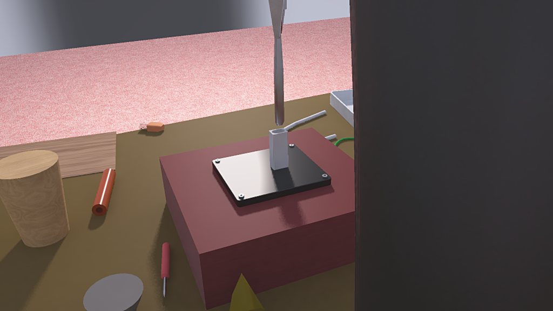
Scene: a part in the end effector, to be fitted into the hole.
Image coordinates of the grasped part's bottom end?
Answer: (279, 124)

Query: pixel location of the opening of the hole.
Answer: (278, 131)

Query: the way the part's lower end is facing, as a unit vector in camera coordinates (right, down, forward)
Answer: [0.02, 0.89, 0.45]

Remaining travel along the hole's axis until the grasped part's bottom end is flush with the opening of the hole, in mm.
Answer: 0.7 mm

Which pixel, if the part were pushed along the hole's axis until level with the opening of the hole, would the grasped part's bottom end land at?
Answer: (279, 125)

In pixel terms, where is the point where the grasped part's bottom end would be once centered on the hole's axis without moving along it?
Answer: (278, 130)

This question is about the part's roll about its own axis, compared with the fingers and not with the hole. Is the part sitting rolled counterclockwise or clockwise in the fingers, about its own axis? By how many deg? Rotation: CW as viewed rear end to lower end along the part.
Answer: Unclear from this view: probably between 3 degrees clockwise and 44 degrees counterclockwise. I'd look again from closer, or from another side.

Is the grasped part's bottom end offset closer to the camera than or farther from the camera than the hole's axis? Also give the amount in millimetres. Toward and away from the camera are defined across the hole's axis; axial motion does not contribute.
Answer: Hard to tell from this view: somewhere between 8.0 mm farther and 19.0 mm farther. A closer look or another angle would help.

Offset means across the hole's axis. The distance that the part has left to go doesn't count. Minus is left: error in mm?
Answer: 1.6 mm

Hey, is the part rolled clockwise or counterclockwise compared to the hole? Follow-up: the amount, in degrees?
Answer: Hard to tell from this view: somewhere between 29 degrees clockwise and 19 degrees counterclockwise. A closer look or another angle would help.

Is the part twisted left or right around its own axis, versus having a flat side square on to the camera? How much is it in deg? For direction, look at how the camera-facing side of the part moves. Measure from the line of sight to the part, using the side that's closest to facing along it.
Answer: Hard to tell from this view: somewhere between 16 degrees left and 31 degrees right. A closer look or another angle would help.
